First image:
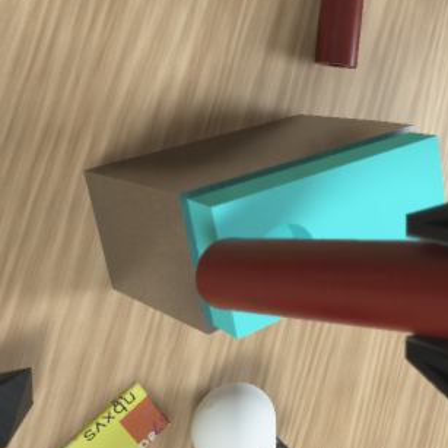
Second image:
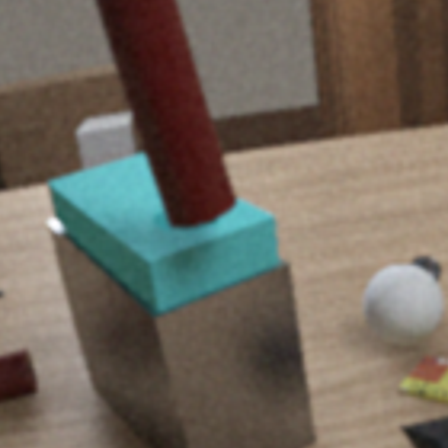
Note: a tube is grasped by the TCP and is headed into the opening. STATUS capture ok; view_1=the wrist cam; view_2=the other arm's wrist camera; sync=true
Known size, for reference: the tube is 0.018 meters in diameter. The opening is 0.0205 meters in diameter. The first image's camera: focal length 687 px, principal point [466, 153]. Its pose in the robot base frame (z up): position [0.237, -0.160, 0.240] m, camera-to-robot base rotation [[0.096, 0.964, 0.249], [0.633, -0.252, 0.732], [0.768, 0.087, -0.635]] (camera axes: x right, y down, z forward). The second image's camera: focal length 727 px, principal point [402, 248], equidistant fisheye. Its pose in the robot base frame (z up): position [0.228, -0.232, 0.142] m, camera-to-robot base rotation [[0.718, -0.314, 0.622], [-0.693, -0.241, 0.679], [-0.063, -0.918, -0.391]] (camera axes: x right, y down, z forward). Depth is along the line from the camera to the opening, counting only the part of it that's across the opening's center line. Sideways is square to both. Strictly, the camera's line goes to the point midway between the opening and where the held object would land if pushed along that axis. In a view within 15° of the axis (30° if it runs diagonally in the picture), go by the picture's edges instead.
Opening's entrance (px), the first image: [286, 259]
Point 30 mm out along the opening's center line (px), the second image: [175, 110]
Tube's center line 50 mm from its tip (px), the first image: [366, 282]
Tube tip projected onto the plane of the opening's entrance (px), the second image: [207, 246]
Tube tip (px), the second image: [203, 212]
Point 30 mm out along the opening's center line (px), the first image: [349, 283]
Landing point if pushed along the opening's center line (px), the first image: [211, 265]
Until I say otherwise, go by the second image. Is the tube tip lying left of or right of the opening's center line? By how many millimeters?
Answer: Right, 3.8 mm
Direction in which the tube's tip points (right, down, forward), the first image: [-0.79, 0.07, 0.61]
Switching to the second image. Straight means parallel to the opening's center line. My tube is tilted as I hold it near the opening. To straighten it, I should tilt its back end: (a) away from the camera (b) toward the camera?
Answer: b
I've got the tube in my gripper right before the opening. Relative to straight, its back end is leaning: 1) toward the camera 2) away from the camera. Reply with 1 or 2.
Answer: 2
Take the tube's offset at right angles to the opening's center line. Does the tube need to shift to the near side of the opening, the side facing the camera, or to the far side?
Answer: far
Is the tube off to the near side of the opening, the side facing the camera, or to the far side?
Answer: near
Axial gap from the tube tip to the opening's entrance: 9.3 mm
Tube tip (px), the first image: [228, 273]
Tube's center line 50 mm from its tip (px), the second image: [140, 15]
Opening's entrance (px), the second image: [188, 215]
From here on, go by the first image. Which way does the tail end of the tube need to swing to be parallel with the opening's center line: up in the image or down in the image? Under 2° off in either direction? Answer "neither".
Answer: Down
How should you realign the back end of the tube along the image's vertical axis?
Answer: Tilt it down
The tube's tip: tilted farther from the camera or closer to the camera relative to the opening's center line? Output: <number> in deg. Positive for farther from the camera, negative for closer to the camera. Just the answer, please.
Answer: -1
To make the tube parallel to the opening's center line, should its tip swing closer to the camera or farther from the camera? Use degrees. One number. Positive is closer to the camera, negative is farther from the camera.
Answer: -1
